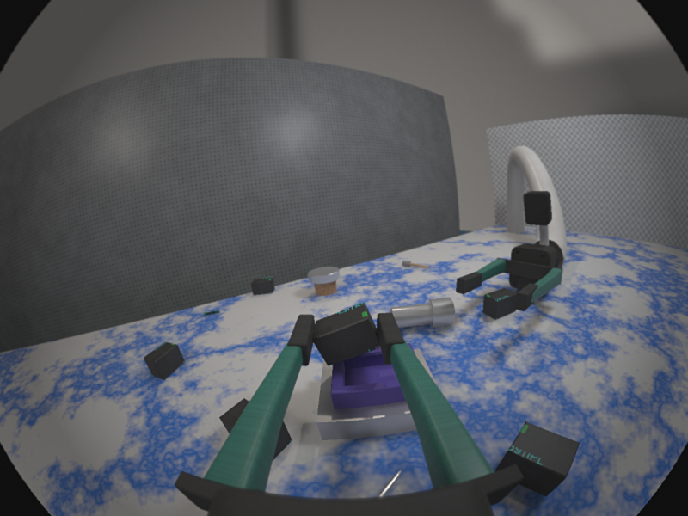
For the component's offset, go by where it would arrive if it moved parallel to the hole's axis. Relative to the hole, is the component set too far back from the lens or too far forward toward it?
Too far back from the lens, 10.9 mm.
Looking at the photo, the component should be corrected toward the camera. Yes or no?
Yes
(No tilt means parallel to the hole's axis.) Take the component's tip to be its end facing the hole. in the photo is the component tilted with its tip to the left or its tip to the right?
right
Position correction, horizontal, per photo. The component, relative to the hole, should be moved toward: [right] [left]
Right
